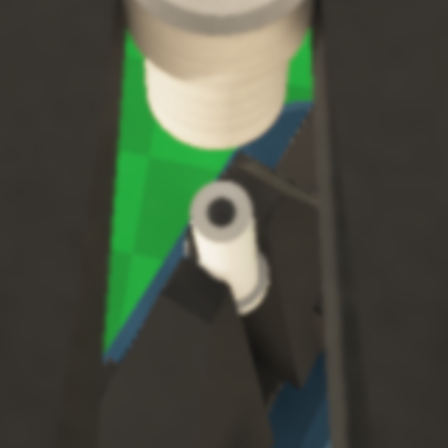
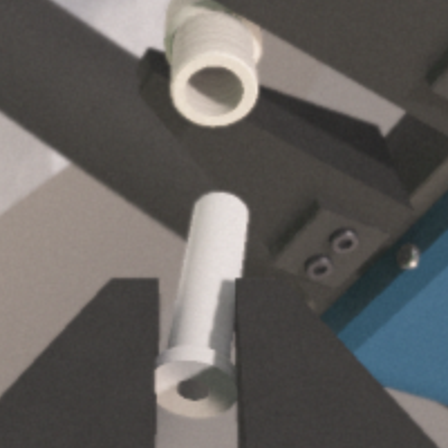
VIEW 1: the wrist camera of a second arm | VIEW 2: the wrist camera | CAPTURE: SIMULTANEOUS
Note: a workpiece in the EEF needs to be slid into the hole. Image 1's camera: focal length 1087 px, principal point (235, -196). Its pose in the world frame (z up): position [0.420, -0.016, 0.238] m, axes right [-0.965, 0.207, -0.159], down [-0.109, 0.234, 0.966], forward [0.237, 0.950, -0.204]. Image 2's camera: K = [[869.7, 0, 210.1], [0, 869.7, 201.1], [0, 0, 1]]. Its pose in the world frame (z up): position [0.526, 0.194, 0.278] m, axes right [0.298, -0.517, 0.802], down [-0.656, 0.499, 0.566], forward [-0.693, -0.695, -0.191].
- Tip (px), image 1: (221, 212)
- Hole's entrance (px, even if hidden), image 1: (216, 85)
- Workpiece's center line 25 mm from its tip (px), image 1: (231, 269)
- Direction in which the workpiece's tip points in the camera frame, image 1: [-0.04, -0.60, -0.80]
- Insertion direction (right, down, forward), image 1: [0.02, -0.68, -0.73]
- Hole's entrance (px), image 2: (214, 91)
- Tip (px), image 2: (220, 213)
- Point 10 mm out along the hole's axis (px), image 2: (215, 128)
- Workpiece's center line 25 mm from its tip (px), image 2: (197, 361)
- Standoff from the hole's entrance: 28 mm
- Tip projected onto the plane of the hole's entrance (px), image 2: (217, 98)
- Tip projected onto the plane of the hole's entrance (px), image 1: (224, 96)
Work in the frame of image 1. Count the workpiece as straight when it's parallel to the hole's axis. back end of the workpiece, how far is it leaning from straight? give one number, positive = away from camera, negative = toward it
+6°
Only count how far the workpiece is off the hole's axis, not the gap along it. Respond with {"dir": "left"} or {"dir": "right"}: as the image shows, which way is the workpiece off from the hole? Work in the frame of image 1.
{"dir": "right"}
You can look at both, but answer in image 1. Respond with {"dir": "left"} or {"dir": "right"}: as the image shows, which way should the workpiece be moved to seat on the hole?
{"dir": "left"}
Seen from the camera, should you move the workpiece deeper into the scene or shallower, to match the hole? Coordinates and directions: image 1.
Deeper
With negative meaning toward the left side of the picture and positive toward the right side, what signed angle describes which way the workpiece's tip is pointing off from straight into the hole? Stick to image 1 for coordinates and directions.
-4°
